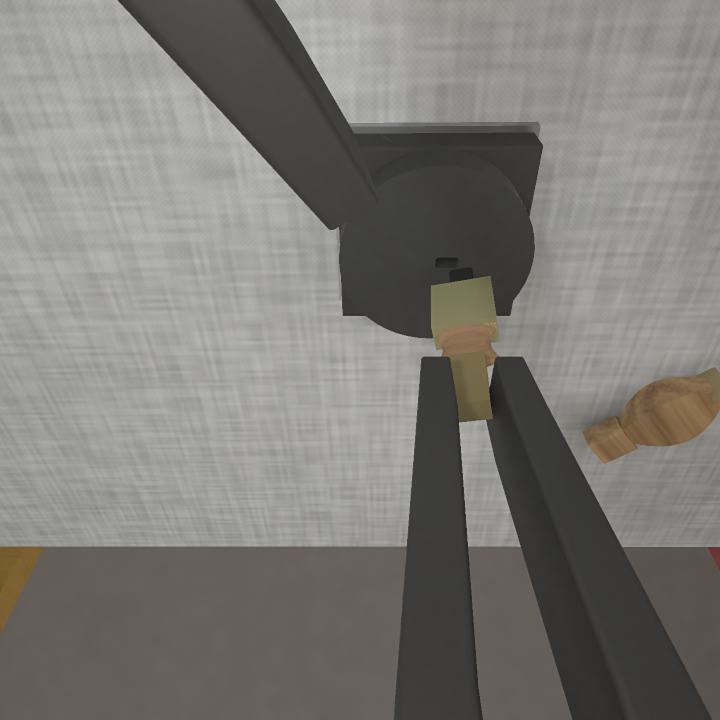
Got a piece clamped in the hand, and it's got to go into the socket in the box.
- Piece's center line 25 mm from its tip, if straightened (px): [470, 313]
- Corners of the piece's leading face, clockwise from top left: [449, 270], [471, 266], [472, 276], [450, 279]

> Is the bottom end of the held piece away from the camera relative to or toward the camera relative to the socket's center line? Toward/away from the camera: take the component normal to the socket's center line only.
Away
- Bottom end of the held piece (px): [461, 273]

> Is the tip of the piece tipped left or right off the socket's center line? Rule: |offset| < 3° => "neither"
Right
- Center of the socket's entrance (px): [446, 262]
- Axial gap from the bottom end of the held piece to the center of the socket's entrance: 6.7 mm

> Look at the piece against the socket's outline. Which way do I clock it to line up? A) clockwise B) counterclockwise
A

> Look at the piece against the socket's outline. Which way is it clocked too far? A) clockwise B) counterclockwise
B
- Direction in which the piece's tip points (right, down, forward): [0.10, -0.64, 0.77]
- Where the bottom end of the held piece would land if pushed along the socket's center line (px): [458, 263]

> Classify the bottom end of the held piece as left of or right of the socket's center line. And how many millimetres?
4.1 mm right
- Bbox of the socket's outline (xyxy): [434, 257, 459, 268]

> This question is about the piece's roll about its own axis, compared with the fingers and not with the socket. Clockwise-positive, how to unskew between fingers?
+14.0°

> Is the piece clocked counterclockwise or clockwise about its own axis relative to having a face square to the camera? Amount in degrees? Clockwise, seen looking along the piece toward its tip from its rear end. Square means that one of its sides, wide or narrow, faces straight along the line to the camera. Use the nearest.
4.6° counterclockwise
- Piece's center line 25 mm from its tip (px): [464, 312]
